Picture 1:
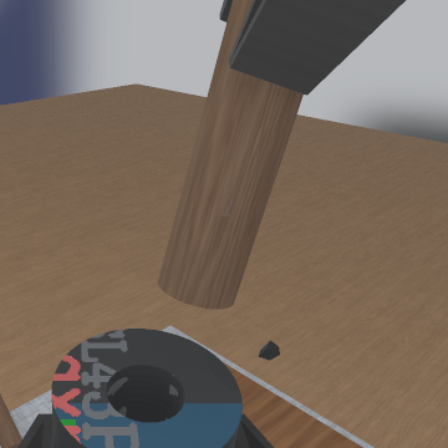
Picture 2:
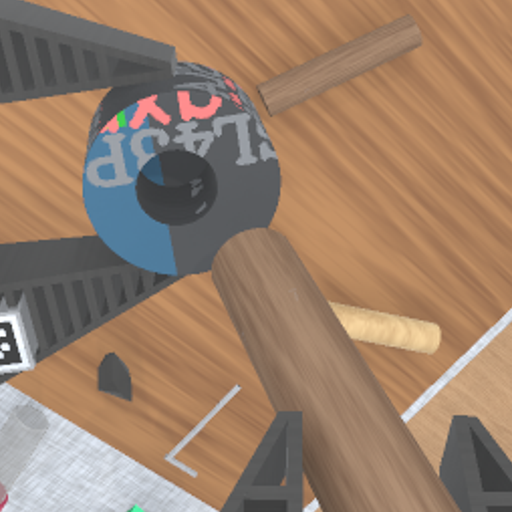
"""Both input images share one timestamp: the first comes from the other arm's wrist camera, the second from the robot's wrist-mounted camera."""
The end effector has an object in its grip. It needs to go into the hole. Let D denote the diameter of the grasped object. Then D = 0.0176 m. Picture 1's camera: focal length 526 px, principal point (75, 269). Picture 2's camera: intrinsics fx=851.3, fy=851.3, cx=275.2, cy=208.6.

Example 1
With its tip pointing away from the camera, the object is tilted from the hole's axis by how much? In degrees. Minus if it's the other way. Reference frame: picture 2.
-11

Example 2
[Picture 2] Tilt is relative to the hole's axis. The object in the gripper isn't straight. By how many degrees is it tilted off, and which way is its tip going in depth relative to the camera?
11°, tip toward the camera

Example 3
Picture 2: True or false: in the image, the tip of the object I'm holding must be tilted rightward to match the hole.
True

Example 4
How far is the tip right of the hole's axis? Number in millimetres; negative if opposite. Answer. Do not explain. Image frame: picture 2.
12

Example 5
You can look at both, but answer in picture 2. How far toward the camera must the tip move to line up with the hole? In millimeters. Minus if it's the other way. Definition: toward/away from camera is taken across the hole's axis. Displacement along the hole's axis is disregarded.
12

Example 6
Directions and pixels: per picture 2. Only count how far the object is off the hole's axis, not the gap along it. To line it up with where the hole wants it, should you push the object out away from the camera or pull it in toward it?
Pull in
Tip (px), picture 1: (195, 290)
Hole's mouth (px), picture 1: (145, 391)
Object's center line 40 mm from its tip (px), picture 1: (249, 111)
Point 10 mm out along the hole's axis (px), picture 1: (148, 358)
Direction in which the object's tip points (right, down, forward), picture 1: [-0.18, 0.91, 0.38]
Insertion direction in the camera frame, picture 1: [0.00, 0.84, 0.54]
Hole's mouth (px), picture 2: (176, 188)
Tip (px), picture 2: (252, 264)
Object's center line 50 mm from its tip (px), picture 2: (352, 443)
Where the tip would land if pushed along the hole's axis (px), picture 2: (241, 225)
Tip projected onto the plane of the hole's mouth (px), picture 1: (186, 354)
